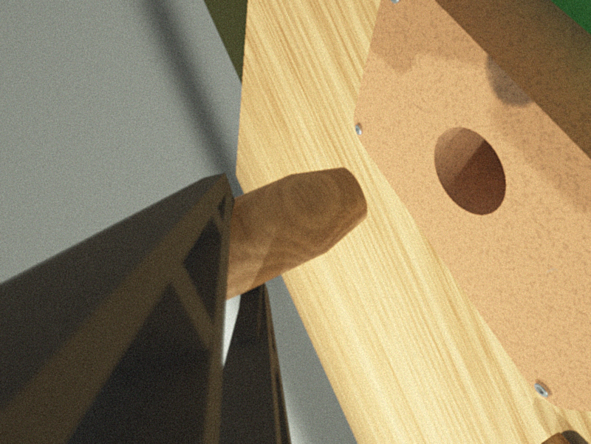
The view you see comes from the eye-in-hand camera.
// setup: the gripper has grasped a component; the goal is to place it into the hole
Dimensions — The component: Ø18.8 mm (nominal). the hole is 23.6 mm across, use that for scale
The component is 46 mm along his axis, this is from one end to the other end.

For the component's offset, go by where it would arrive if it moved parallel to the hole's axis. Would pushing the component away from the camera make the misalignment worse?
No
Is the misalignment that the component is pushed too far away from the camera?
No
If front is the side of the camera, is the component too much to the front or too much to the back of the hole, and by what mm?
Too much to the front, 4.2 mm.
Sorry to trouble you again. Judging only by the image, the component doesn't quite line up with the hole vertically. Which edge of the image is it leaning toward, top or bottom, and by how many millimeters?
Top, 6.8 mm
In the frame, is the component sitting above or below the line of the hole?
Above
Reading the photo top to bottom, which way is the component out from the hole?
Toward the top
